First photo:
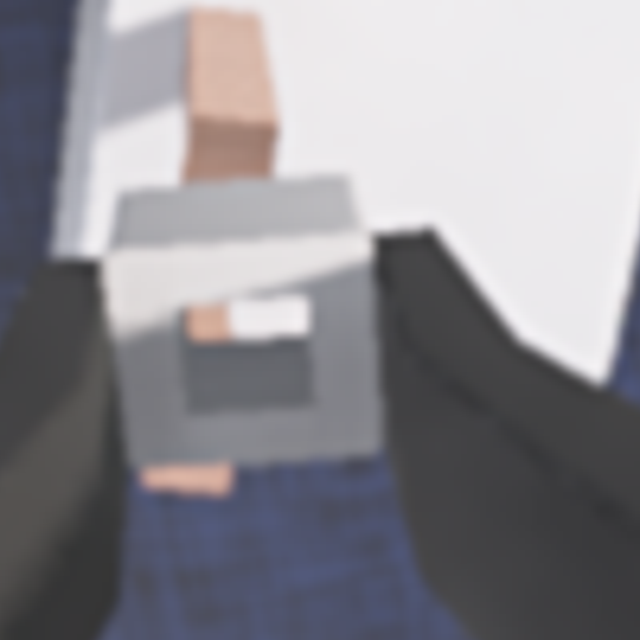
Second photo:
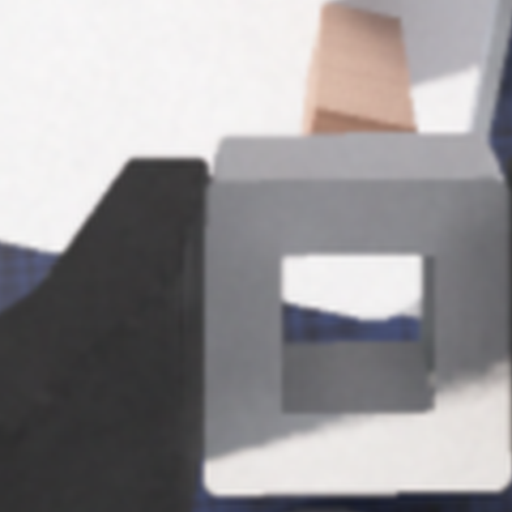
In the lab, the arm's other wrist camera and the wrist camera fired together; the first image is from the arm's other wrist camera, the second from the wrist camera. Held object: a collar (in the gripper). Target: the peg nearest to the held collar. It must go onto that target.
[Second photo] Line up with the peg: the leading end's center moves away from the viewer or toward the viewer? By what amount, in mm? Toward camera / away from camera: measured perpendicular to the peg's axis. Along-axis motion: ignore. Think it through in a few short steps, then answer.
The second photo: leading end at [352, 271], peg at [355, 169]
The first photo: leading end at [244, 285], peg at [230, 161]
Let g be the gap along the axis, d the offset away from the second photo's camera, and s the offset to the right in the second photo
s ≈ -0.4 mm
In the second photo it looks 6.5 mm out along the axis: 0.28 g + 0.96 d = 6.5
In the first photo it looks 9.9 mm out along the axis: 0.34 g - 0.94 d + 0.03 s = 9.9
Solving: g = 26.5 mm, d = -1.0 mm
Answer: Away, 1.0 mm

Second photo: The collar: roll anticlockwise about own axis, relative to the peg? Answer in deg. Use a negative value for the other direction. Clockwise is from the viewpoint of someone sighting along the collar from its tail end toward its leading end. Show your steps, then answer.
Across its leading end, its midline runs from [215, 273] to [488, 269]
Matched to the peg, that would run from [218, 243] to [485, 299]
So it's rolled about 12° anticlockwise
Answer: +12
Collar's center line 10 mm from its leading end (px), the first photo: [246, 345]
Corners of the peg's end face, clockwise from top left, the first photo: [190, 113], [282, 124], [270, 208], [179, 198]
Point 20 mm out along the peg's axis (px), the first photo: [236, 242]
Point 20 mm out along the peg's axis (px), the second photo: [357, 253]
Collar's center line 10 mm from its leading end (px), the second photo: [357, 324]
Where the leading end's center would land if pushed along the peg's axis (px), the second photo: [350, 157]
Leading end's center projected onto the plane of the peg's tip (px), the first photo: [235, 171]

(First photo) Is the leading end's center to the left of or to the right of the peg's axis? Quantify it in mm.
Right, 0.4 mm
